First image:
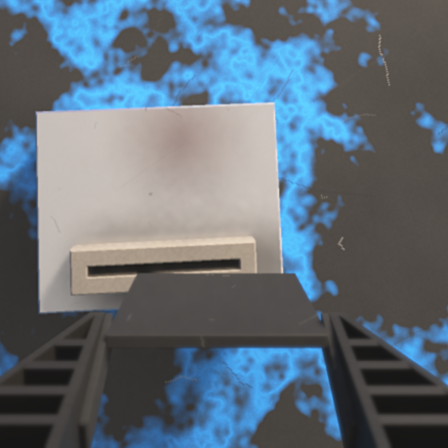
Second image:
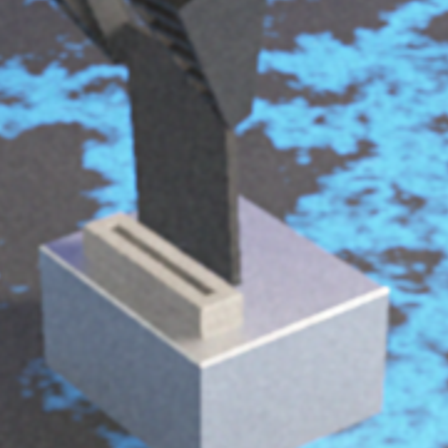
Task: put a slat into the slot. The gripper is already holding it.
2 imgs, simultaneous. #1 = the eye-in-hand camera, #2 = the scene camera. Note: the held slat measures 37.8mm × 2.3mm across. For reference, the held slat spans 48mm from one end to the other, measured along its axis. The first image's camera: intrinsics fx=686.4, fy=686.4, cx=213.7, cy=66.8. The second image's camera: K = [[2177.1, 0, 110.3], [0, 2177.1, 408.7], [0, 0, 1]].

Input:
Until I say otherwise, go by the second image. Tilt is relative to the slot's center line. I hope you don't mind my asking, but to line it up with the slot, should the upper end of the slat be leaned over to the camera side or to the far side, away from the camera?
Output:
Camera side

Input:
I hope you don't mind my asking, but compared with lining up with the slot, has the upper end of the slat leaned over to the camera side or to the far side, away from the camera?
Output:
Far side

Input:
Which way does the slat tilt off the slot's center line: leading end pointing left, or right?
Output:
Right

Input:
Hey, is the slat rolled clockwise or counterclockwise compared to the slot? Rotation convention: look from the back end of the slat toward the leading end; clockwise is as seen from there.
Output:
Clockwise

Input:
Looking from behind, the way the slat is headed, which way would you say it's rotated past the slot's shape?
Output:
Clockwise.

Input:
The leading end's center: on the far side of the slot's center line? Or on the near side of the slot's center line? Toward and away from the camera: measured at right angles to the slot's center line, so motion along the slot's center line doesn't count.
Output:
Near side

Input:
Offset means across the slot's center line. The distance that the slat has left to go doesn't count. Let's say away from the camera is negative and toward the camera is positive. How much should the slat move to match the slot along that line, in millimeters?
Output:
-11.1 mm

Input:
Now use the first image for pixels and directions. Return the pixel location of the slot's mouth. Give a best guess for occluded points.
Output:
[163, 268]

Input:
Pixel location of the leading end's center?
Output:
[216, 277]

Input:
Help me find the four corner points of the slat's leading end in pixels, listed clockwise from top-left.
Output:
[137, 272], [294, 272], [295, 282], [137, 282]

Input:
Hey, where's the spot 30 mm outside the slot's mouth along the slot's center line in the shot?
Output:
[160, 296]

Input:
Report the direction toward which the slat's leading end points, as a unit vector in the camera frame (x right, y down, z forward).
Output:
[0.00, 0.08, 1.00]

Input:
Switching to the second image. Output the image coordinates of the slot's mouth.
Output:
[160, 258]

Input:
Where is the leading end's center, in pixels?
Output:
[188, 253]

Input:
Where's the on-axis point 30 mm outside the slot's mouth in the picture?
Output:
[158, 138]

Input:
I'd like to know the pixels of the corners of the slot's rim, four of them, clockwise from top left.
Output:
[107, 226], [116, 223], [215, 291], [206, 295]

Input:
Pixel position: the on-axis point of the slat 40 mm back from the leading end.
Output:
[178, 84]

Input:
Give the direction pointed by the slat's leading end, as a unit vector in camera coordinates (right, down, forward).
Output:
[0.07, 0.84, 0.54]

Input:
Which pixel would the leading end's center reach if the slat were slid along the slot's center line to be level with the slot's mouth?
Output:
[188, 283]

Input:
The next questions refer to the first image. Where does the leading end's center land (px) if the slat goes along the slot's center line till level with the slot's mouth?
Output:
[214, 271]

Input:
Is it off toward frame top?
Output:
No

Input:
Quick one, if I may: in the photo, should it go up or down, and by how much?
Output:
Up, 0.9 mm
